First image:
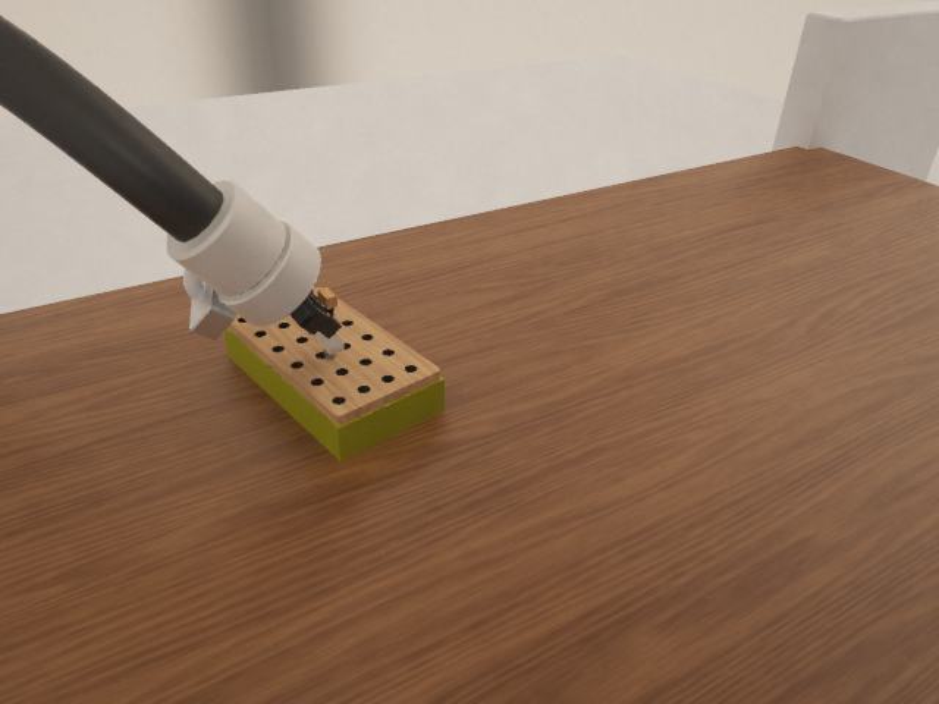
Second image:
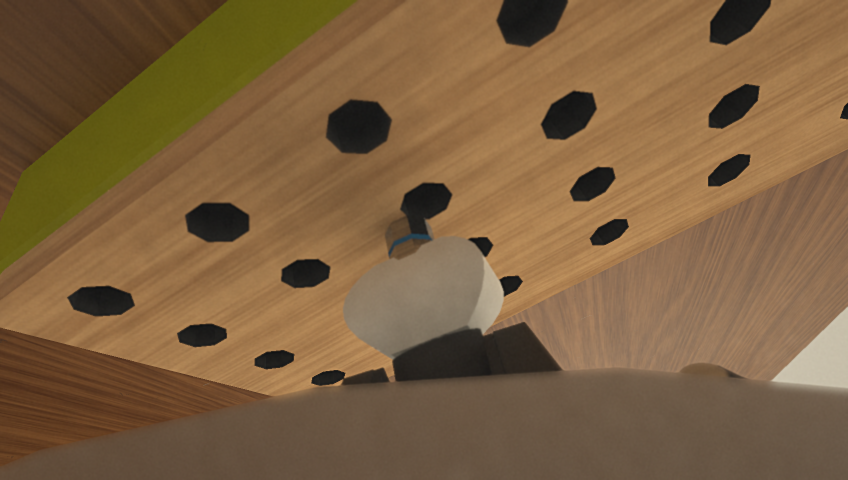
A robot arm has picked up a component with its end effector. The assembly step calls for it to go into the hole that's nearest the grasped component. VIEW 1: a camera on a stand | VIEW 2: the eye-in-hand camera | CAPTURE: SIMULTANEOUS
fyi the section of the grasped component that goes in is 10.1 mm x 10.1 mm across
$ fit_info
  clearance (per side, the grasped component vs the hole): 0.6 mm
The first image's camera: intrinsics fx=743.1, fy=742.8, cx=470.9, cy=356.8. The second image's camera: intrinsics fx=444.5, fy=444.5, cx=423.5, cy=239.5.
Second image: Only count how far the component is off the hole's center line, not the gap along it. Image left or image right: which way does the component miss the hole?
Image left
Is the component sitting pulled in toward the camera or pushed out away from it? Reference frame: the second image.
Pushed out away from the camera, 6.4 mm.
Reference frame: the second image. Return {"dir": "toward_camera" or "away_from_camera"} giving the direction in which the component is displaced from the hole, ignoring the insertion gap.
{"dir": "away_from_camera"}
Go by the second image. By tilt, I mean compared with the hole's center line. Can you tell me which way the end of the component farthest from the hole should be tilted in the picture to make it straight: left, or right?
Right
